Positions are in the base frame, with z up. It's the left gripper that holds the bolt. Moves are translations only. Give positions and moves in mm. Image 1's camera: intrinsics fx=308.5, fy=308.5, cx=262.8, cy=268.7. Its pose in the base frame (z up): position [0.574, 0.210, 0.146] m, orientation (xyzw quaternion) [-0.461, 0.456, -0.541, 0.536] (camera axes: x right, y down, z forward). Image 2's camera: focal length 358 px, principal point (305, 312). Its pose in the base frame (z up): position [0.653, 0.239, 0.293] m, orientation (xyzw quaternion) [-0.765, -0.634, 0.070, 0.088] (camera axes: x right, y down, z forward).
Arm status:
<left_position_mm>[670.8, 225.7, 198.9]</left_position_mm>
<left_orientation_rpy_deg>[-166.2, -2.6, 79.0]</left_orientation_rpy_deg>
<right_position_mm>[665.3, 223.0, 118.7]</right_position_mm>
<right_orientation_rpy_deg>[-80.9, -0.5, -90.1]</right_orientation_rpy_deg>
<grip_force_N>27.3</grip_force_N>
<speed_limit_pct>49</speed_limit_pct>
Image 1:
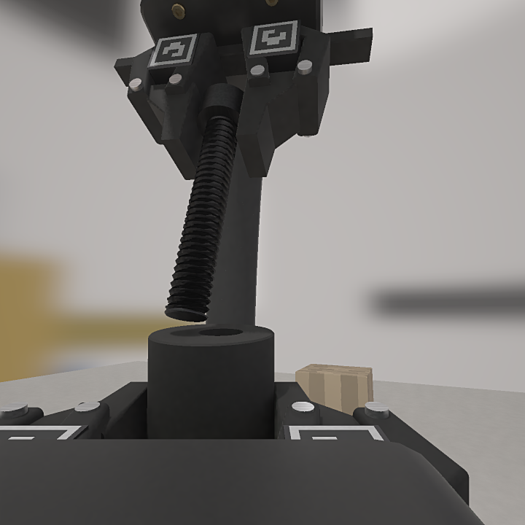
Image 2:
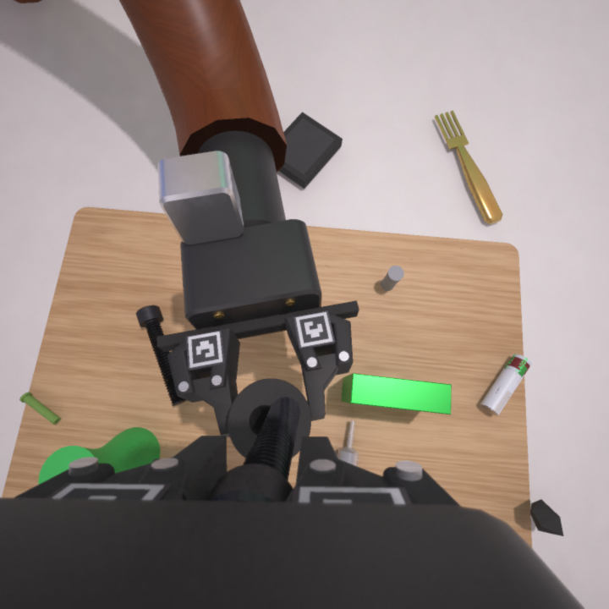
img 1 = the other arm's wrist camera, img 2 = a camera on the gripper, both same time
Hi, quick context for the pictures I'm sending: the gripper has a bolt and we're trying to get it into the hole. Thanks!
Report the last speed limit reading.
49%
